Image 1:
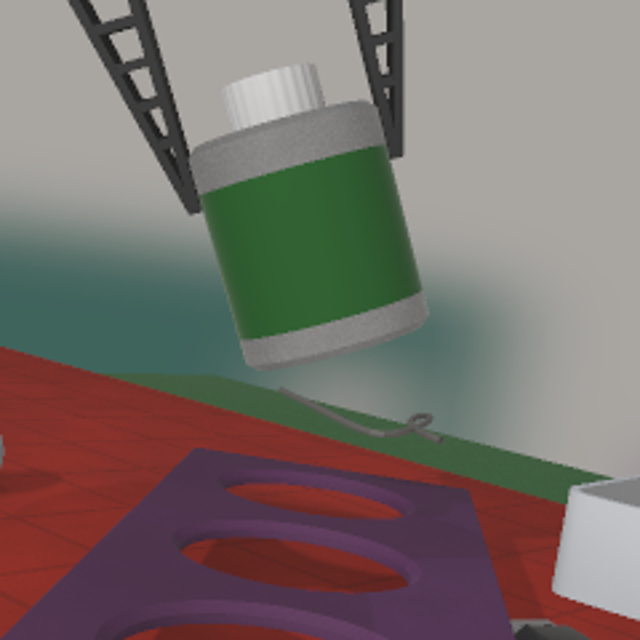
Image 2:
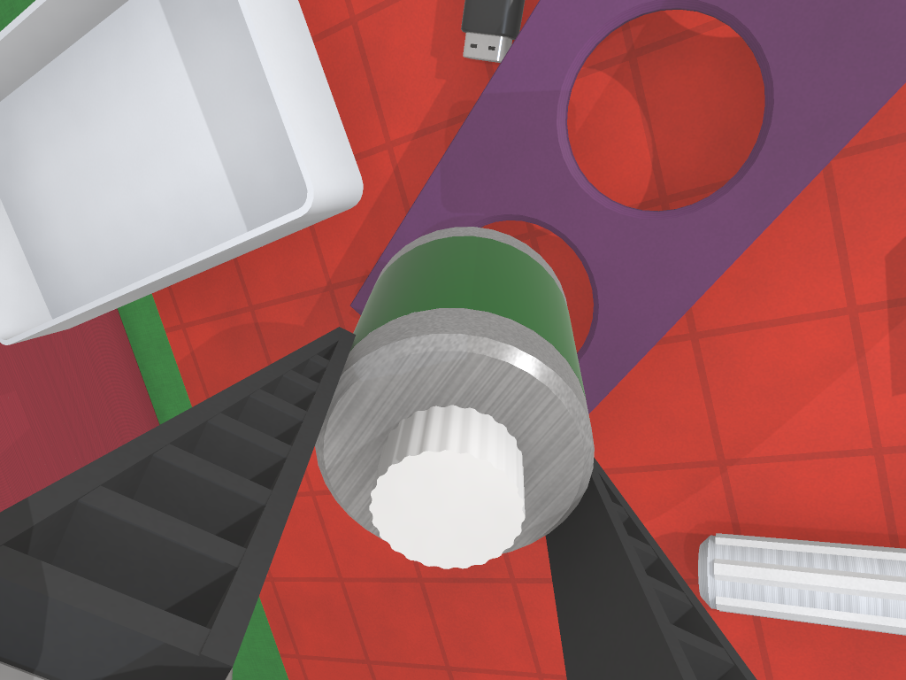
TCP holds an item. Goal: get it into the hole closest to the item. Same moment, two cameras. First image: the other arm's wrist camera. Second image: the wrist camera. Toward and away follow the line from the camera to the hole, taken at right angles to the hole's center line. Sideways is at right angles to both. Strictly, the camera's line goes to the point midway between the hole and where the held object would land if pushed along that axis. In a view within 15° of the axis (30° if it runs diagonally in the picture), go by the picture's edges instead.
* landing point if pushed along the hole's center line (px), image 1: (316, 497)
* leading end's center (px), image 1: (339, 345)
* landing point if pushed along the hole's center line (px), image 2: (521, 287)
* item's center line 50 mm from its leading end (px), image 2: (454, 438)
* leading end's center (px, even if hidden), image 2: (468, 318)
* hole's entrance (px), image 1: (316, 492)
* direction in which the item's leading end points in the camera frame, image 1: [0.26, 0.95, 0.19]
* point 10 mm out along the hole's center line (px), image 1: (321, 456)
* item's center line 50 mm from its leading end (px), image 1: (288, 155)
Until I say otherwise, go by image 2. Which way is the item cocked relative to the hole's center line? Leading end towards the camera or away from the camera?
away
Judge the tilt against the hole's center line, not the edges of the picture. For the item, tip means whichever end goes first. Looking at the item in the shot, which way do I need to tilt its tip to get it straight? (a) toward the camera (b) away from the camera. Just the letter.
a
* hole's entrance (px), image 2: (510, 303)
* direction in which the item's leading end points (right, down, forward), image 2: [0.07, -0.47, 0.88]
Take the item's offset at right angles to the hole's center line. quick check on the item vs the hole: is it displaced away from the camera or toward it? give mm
toward the camera, 5.9 mm
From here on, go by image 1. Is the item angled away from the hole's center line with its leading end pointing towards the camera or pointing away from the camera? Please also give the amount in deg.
away, 2 deg
